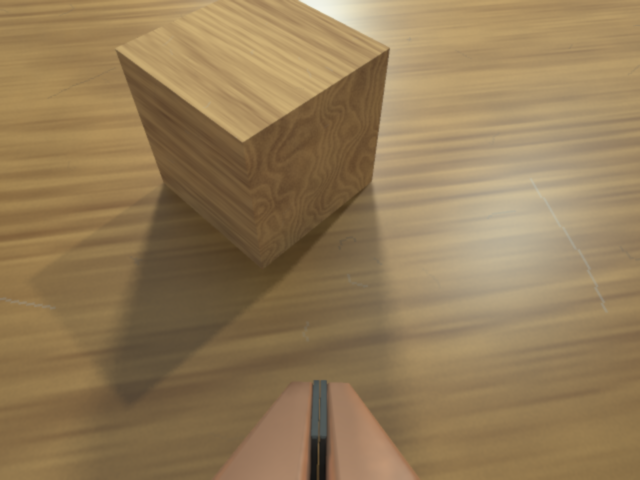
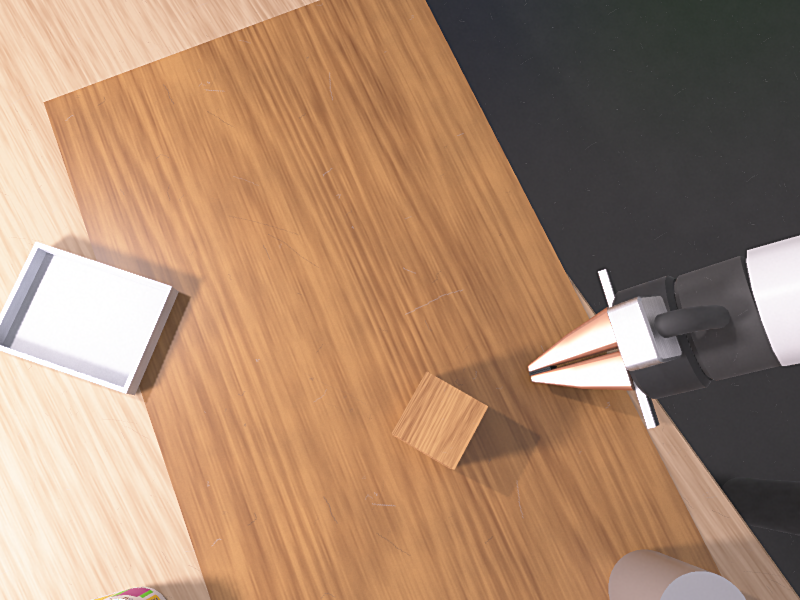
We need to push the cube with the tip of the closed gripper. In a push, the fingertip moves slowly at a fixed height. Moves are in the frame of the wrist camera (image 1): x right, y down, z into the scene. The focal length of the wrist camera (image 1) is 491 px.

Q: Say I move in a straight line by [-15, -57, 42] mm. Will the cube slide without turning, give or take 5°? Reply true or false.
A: false

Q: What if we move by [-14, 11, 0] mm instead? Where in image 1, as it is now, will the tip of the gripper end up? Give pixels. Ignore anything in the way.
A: [254, 460]

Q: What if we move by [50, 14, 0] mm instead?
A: [556, 472]
